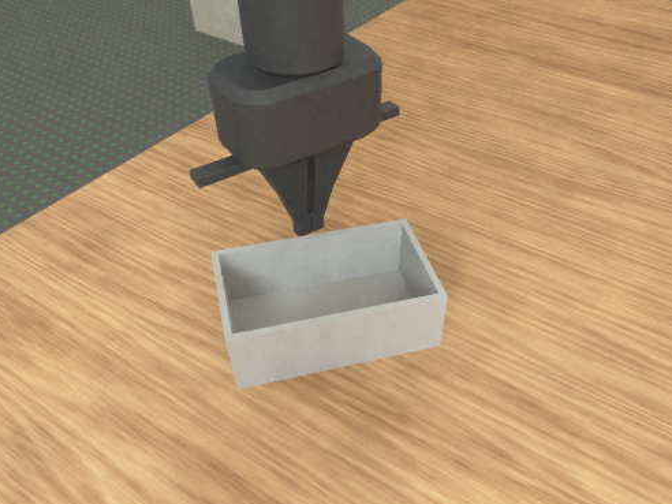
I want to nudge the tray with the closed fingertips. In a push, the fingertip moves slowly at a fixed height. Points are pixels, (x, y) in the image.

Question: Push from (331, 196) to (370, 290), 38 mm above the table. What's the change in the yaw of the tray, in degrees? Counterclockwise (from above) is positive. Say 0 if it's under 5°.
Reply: -34
